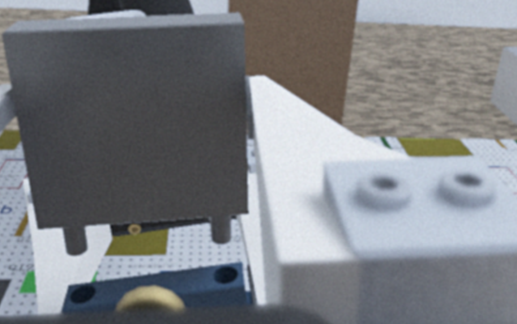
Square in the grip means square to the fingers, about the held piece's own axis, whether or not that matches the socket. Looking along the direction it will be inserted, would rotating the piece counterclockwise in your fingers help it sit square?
No

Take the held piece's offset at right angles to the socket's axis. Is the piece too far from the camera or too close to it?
Too far from the camera, by 4.1 mm.

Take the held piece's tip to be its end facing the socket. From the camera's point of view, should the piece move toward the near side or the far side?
Toward the near side.

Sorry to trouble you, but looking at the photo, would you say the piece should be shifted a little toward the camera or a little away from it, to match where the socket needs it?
toward

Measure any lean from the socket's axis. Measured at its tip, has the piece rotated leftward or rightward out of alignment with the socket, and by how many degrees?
Leftward, 5°

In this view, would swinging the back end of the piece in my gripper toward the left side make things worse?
No

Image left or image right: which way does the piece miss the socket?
Image right

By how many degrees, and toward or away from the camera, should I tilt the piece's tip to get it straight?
3 degrees, away from the camera.

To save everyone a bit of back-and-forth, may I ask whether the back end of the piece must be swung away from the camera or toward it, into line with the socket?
Toward
